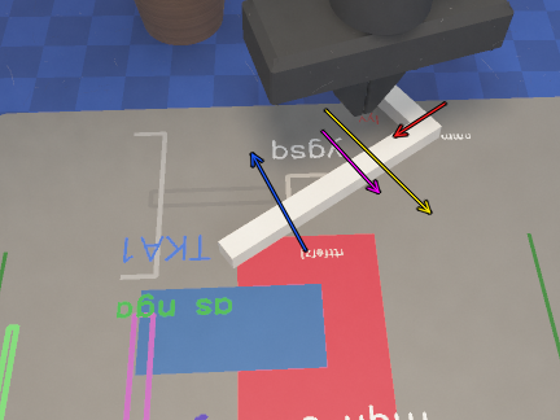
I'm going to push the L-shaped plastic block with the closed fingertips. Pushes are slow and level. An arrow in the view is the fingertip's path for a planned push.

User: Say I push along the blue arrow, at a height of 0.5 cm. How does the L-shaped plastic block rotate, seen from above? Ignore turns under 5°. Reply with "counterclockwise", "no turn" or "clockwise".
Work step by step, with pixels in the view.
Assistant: The push goes from (305, 250) to (252, 154).
In the view, it goes mostly up.
The center of mass is at (349, 165).
The push's line passes left of the center of mass.
Pushing up, left of the center of mass, turns it clockwise.
Answer: clockwise
